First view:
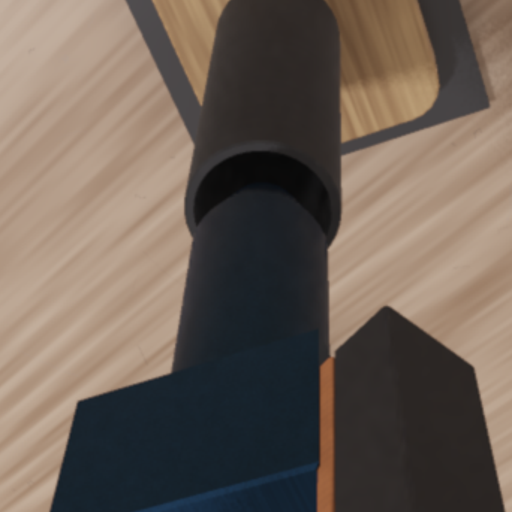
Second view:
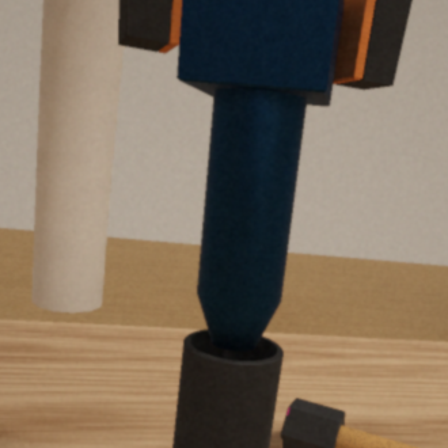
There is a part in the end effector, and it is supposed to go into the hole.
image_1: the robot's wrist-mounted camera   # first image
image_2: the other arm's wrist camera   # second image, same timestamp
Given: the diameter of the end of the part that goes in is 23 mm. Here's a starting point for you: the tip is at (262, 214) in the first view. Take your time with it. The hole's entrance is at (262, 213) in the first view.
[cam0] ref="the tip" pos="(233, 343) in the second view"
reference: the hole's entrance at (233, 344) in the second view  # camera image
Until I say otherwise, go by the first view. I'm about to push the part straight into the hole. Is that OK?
Yes. It's lined up and straight, so slide it straight in.
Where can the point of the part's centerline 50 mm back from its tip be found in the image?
(249, 388)
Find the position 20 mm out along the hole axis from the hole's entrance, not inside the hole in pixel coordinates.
(257, 276)
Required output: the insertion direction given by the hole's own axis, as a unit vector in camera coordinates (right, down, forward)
[0.02, -0.65, 0.76]
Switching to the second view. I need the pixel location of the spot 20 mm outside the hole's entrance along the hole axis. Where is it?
(242, 273)
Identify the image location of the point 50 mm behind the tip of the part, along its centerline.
(254, 157)
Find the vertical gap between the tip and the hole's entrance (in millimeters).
0 mm
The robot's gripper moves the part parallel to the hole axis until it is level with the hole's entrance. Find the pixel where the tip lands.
(233, 344)
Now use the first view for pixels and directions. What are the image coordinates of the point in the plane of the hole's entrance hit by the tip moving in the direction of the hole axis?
(262, 213)
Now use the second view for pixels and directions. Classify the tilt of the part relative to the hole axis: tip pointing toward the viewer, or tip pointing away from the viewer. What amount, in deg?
Away, 1°
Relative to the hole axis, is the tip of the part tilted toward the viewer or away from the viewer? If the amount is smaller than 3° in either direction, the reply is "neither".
neither
